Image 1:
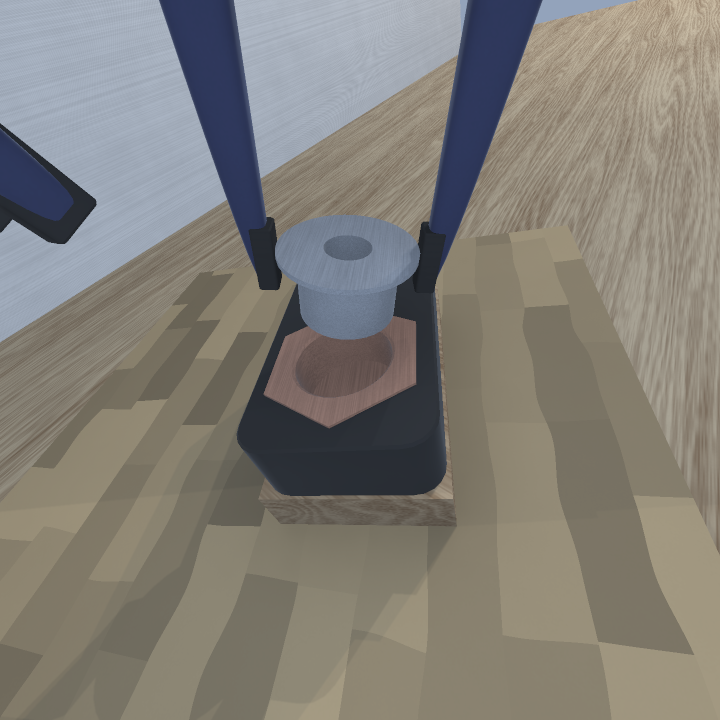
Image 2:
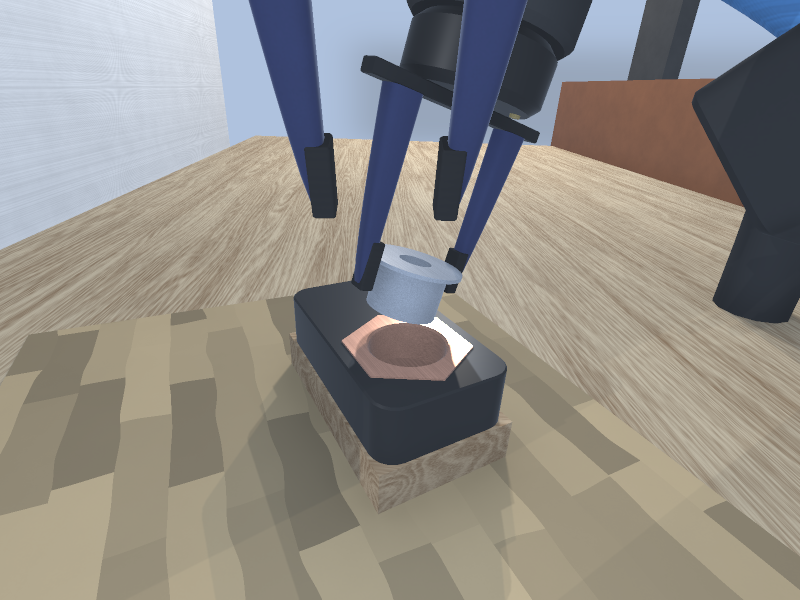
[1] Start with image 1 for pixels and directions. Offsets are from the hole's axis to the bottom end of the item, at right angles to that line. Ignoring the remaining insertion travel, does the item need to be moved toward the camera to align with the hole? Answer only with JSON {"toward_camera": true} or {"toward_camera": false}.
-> {"toward_camera": true}

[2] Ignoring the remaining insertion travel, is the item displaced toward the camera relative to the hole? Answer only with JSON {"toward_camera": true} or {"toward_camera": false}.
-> {"toward_camera": false}

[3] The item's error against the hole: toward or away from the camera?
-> Away

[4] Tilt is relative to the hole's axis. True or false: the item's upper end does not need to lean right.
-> true

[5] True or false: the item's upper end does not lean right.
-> false

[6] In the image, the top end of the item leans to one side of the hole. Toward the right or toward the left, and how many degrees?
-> Toward the right, 14°

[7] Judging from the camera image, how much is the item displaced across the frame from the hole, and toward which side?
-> 8.1 mm toward the right

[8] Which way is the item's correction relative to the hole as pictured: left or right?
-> Left

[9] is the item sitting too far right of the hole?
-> yes

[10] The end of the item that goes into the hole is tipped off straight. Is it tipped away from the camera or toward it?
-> away

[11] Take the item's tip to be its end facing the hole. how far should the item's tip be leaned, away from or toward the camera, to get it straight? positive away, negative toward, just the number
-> -7°

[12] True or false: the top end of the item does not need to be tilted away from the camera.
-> False
